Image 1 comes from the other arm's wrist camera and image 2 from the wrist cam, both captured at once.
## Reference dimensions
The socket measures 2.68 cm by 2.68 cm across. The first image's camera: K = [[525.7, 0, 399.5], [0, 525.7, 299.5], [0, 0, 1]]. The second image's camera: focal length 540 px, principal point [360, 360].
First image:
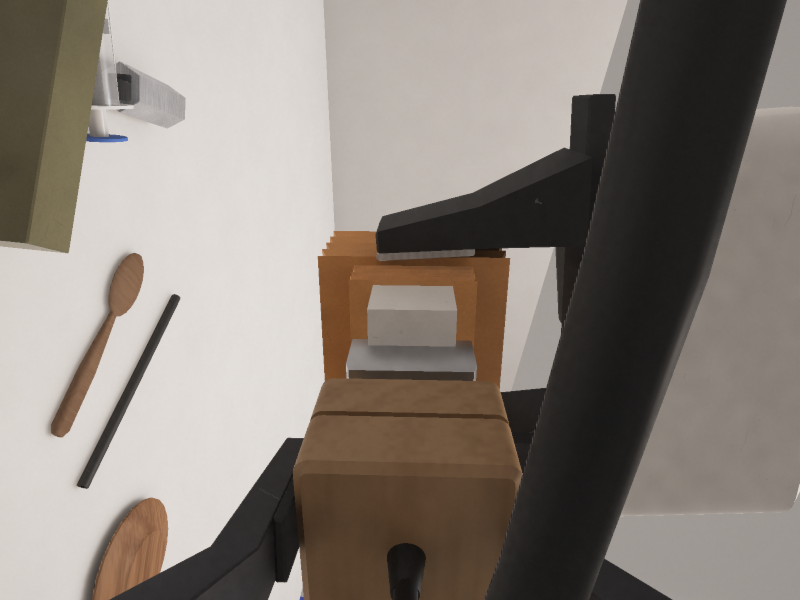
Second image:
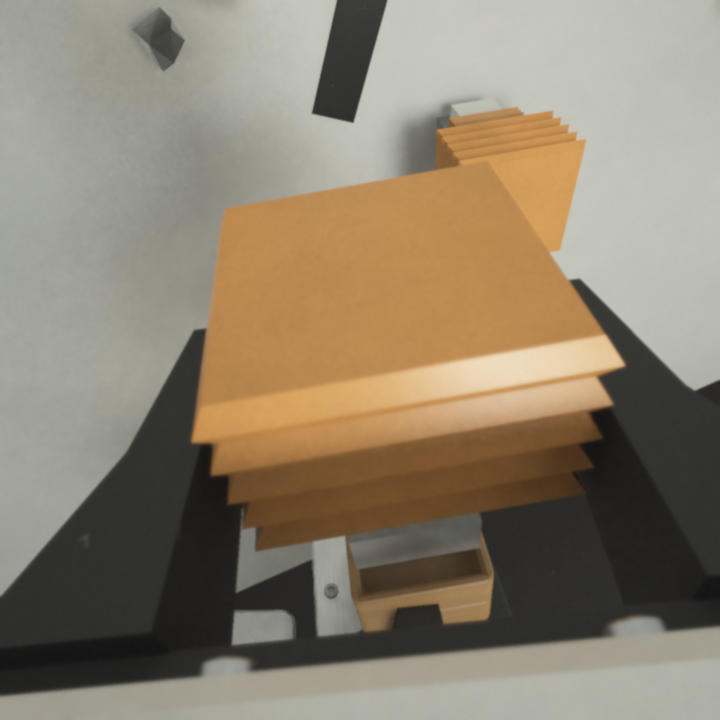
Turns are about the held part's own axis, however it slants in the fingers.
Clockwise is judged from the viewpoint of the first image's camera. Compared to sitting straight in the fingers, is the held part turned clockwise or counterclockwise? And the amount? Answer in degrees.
4 degrees clockwise
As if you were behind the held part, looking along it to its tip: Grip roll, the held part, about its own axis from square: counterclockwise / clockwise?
Counterclockwise
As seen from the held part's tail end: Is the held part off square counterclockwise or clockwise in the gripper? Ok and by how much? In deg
4 degrees counterclockwise
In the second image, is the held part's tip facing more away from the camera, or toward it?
Away
